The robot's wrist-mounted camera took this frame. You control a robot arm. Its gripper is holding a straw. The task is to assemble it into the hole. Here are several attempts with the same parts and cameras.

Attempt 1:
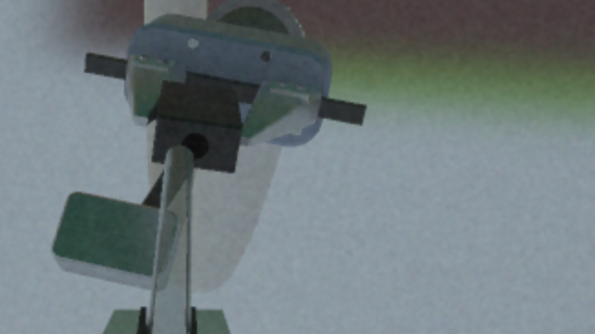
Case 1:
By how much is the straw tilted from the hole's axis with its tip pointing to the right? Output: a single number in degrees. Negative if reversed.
0
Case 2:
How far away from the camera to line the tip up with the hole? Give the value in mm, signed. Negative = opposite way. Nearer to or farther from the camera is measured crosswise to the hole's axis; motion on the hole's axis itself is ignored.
1
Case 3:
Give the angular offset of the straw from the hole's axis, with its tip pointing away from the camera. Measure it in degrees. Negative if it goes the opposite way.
0
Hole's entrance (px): (195, 146)
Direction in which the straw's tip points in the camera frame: [0.00, -0.44, 0.90]
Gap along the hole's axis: 18 mm

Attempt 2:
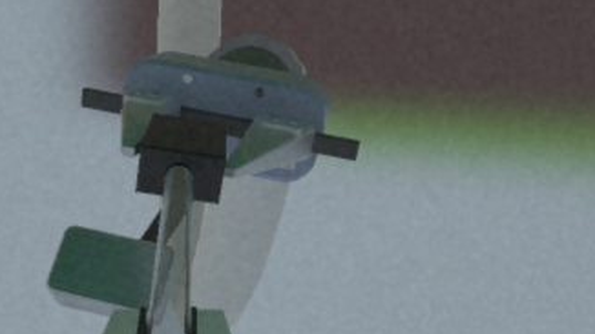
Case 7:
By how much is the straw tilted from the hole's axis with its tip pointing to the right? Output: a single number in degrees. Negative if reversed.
-2
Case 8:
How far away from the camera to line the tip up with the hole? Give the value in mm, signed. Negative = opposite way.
3
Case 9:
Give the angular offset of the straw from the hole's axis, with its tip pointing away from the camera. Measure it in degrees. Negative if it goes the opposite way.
1
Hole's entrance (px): (178, 176)
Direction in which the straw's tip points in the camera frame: [0.00, -0.38, 0.92]
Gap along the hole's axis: 13 mm

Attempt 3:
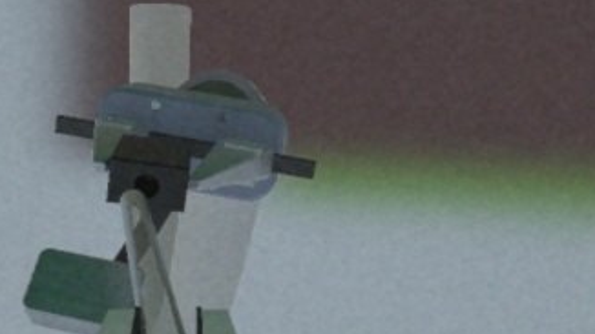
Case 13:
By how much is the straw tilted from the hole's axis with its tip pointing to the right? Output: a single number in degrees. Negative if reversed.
-8
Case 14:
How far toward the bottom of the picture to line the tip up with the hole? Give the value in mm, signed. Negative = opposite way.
3
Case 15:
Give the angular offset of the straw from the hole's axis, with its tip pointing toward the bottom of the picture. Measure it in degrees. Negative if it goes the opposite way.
1
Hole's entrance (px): (146, 186)
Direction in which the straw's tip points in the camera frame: [-0.13, -0.31, 0.94]
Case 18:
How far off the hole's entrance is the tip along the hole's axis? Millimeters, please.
Hard to tell when looking along the axis: about 13 to 43 mm. A look from the side would settle it.

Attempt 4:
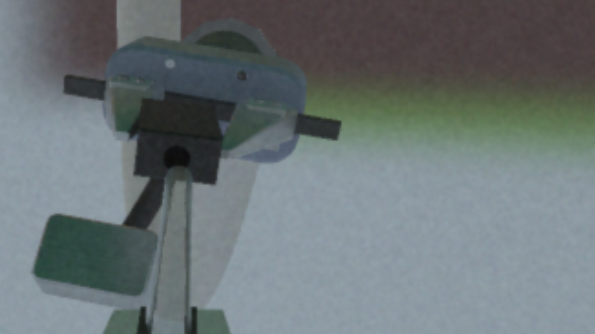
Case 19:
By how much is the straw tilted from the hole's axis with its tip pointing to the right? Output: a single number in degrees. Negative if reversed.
2
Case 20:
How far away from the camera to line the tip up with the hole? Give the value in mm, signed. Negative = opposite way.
-1
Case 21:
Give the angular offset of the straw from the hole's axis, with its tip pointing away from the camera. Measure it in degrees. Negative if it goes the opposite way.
1
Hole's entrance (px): (176, 158)
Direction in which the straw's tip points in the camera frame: [0.00, -0.38, 0.92]
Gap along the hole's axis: 19 mm

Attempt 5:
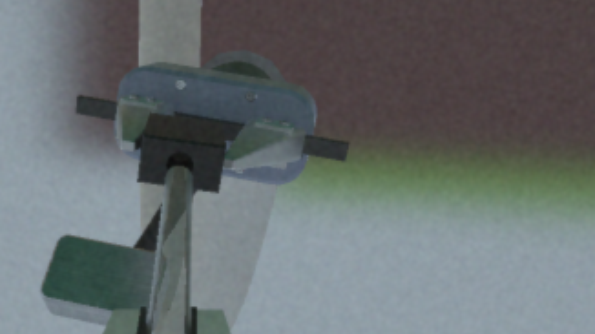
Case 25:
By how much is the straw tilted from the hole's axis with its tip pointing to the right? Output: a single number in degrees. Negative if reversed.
0
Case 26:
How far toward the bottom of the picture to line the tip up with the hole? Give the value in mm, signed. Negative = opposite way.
0
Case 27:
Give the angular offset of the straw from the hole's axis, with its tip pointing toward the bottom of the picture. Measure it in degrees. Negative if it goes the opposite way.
-3
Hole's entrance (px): (179, 165)
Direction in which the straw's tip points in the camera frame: [0.00, -0.38, 0.92]
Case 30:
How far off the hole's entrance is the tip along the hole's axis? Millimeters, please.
Hard to tell when looking along the axis: about 1 to 30 mm. A look from the side would settle it.

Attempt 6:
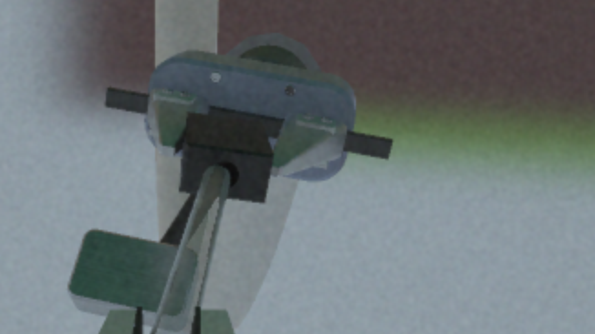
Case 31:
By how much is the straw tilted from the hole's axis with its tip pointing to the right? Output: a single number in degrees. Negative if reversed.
6
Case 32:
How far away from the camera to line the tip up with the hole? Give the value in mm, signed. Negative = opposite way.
1
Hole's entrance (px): (224, 175)
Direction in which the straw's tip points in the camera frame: [0.11, -0.38, 0.92]
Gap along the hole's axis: 6 mm

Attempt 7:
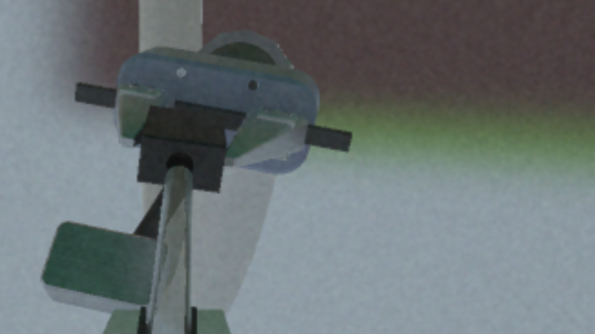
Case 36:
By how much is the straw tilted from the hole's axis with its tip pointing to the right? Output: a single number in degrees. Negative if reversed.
0
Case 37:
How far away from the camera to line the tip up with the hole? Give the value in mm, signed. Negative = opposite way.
0
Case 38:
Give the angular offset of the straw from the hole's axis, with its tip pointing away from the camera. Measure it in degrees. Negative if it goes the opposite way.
0
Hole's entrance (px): (179, 165)
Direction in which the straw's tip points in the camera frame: [0.00, -0.38, 0.92]
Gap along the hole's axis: 17 mm

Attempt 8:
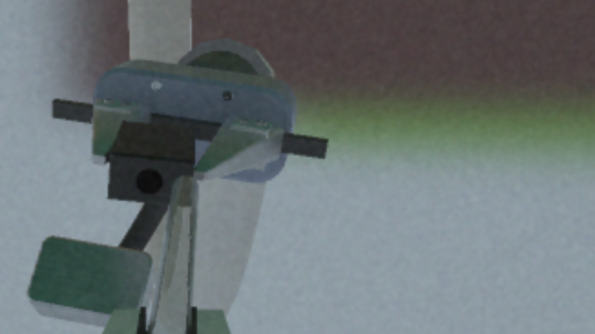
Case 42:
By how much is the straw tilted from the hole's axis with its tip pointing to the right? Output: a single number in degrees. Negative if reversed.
1
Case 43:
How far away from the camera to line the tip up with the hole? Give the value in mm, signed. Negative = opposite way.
4
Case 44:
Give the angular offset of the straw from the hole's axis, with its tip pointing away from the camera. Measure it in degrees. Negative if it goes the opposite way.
2
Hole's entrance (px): (149, 181)
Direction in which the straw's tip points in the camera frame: [0.02, -0.35, 0.94]
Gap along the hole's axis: 16 mm
